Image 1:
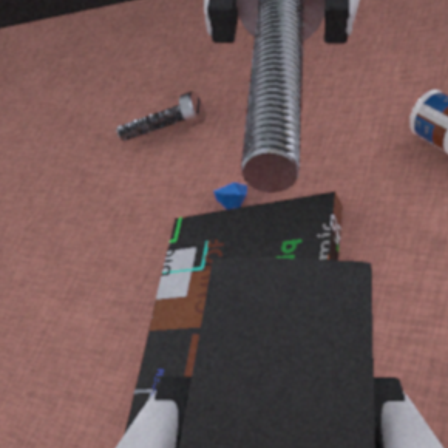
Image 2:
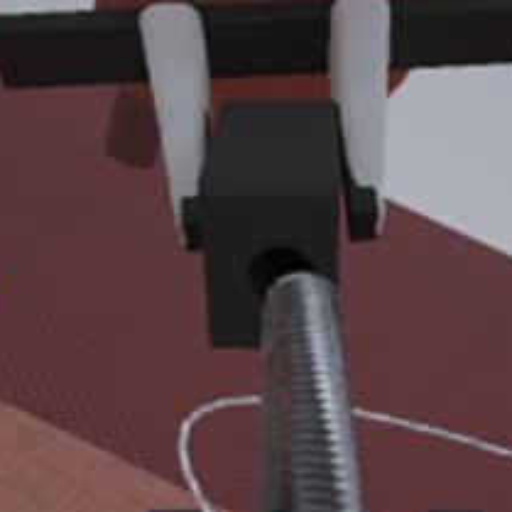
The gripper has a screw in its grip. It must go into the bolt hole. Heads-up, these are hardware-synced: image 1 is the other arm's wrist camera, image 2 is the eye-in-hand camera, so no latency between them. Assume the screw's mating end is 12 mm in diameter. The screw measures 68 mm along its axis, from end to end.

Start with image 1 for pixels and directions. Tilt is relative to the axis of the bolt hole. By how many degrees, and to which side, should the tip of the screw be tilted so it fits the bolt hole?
2.2° to the left
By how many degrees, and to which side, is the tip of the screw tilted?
2.2° to the right
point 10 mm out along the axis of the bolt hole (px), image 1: (286, 268)
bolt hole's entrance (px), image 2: (282, 278)
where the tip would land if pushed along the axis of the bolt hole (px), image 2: (304, 232)
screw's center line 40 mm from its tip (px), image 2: (309, 474)
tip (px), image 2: (302, 306)
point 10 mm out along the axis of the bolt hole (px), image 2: (280, 305)
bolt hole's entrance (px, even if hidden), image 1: (282, 311)
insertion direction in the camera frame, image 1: [-0.08, 0.84, -0.53]
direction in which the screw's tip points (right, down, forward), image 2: [-0.04, -0.56, 0.82]
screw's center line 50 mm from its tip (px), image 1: (279, 26)
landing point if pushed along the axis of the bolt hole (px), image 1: (257, 281)
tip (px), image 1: (270, 173)
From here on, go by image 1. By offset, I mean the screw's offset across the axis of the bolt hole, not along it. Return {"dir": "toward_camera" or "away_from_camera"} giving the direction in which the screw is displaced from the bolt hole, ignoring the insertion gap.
{"dir": "toward_camera"}
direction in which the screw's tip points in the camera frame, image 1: [-0.04, 0.85, -0.52]
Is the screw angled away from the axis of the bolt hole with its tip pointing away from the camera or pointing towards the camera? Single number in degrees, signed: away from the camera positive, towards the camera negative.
0.8
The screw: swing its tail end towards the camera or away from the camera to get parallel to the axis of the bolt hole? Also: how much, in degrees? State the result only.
away, 0.8°
